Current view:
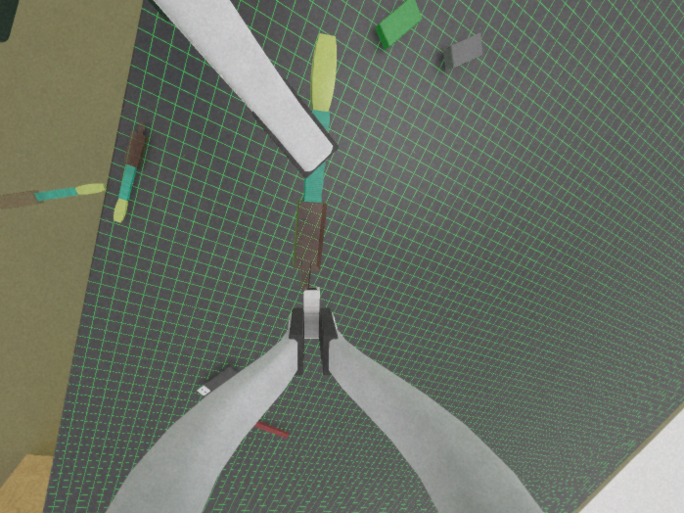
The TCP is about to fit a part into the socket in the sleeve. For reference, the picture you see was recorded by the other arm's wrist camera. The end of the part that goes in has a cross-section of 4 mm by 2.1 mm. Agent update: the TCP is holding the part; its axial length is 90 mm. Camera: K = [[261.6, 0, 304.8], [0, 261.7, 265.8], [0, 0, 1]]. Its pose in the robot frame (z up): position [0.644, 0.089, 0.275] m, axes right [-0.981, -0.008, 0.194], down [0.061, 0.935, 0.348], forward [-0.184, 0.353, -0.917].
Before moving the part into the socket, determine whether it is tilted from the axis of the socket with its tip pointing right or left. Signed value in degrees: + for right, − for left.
-5
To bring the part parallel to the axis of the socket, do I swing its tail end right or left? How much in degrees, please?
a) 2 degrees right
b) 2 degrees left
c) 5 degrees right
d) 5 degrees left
d
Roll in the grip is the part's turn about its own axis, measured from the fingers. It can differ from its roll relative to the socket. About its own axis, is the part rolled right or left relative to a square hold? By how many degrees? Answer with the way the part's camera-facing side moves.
Can't tell exactly from this view: somewhere between 5 degrees left and 47 degrees right. I'd look again from closer, or from another side.
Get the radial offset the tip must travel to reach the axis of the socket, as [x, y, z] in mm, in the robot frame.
[-3.2, 0.0, 0.6]
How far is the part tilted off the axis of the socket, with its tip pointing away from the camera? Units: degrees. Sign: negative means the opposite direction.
0
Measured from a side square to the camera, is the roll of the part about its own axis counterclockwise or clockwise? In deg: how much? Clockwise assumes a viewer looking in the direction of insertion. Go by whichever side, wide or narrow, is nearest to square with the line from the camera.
Unclear from this view: probably between 21 degrees clockwise and 31 degrees counterclockwise. A closer look or another angle would help.
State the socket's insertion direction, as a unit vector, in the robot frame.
[0.00, 1.00, 0.04]
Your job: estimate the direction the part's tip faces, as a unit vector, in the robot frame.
[0.08, 1.00, 0.03]
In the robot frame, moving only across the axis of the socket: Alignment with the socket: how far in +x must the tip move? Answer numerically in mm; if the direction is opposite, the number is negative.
-3.2
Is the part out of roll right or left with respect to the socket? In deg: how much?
Unclear from this view: probably between 4 degrees left and 48 degrees right. A closer look or another angle would help.
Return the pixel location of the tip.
(304, 288)
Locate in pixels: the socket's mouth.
(311, 288)
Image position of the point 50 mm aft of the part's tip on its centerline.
(314, 166)
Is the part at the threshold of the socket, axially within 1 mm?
yes
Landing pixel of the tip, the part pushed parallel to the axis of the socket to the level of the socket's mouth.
(304, 288)
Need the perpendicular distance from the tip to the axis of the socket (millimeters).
3.3 mm
